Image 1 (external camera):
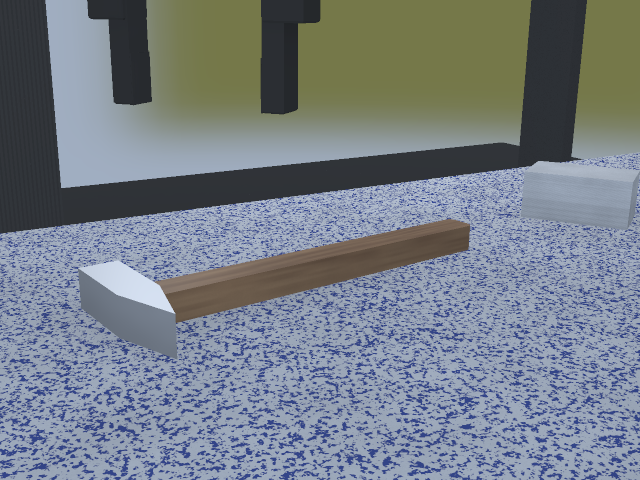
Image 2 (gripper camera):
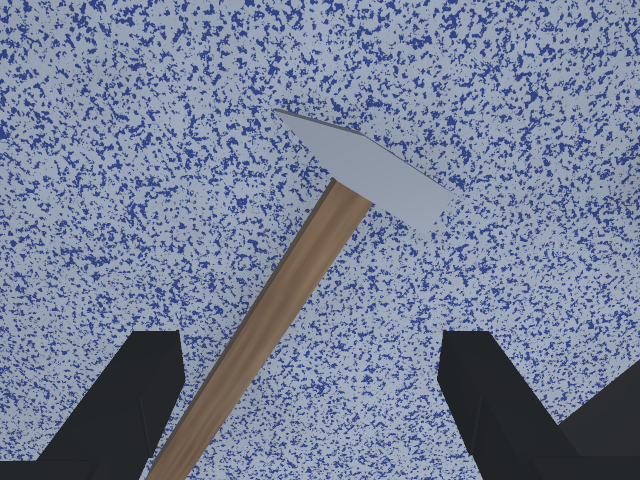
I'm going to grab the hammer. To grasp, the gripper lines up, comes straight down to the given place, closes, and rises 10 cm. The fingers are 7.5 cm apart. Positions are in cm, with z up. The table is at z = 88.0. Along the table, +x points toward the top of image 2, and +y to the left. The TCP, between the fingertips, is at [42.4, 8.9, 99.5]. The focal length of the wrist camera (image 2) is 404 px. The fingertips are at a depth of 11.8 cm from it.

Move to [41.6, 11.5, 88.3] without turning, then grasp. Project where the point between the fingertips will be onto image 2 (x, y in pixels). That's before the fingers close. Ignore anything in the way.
[267, 244]

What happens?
A finger hits the hammer on the way in.

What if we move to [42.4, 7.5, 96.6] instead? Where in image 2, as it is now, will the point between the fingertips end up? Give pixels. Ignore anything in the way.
[350, 306]

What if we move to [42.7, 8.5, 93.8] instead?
[321, 264]

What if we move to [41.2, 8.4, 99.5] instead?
[330, 386]

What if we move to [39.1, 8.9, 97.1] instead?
[312, 389]

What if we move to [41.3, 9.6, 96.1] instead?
[295, 324]

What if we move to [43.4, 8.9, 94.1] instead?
[312, 253]

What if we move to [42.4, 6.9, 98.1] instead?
[372, 328]

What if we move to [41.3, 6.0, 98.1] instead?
[399, 355]
